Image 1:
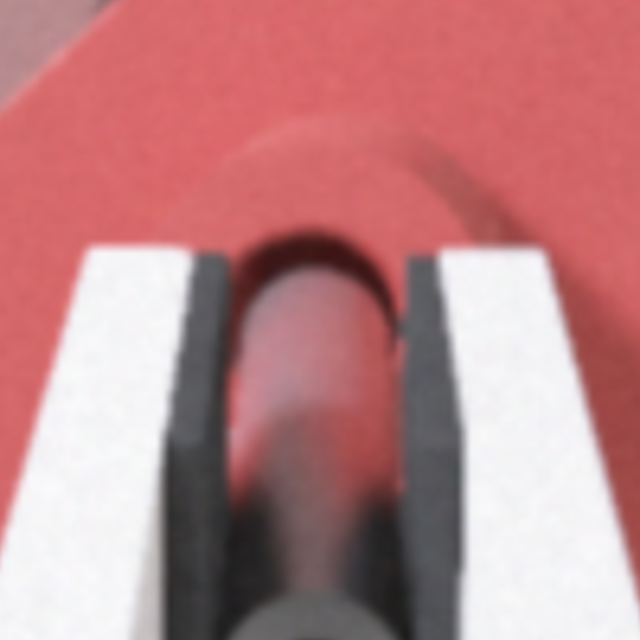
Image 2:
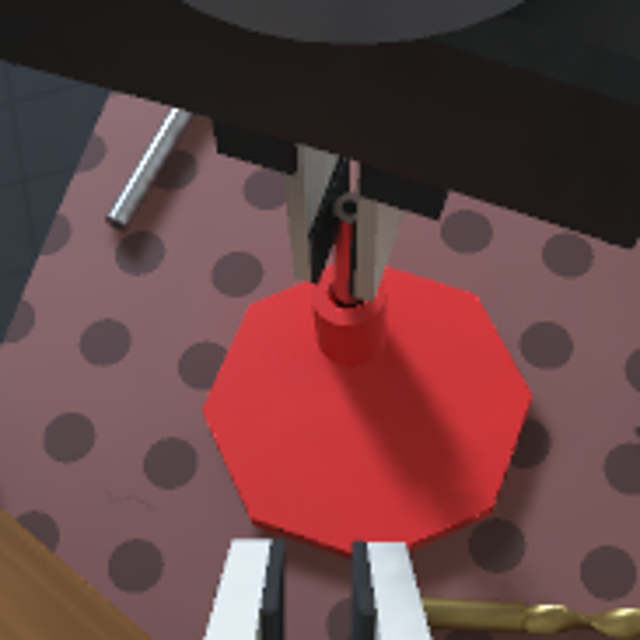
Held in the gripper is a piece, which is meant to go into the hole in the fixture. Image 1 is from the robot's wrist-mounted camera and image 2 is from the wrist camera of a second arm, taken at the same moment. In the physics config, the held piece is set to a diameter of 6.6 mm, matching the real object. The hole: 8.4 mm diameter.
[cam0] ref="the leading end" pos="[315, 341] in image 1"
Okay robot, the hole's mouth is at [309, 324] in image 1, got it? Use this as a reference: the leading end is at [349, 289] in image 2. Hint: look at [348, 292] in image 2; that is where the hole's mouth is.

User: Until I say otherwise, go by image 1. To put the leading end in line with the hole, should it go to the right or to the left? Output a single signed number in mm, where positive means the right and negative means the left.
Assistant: -0.5

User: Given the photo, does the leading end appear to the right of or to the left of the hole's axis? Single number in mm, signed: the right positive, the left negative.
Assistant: +0.5

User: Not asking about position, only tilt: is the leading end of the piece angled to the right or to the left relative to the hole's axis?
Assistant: left

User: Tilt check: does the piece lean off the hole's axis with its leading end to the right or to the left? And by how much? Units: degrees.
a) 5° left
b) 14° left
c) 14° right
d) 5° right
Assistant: a

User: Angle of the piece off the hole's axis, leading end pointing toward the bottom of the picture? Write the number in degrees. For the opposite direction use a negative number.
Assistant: -7

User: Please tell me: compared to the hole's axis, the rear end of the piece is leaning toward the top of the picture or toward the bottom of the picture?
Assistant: down

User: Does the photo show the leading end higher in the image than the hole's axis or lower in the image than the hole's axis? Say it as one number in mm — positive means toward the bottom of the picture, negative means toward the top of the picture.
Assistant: +0.5

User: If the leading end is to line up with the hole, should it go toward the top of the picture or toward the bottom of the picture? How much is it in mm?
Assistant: up, 0.5 mm
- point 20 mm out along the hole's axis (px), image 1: [266, 386]
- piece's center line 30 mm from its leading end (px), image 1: [313, 543]
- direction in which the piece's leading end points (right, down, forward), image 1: [-0.02, -0.17, 0.98]
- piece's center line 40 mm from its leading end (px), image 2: [349, 218]
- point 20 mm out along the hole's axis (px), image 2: [344, 247]
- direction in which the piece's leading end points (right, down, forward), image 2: [0.00, 0.23, 0.97]
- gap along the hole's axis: 2.4 mm
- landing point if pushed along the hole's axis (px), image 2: [349, 294]
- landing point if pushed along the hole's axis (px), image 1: [319, 334]
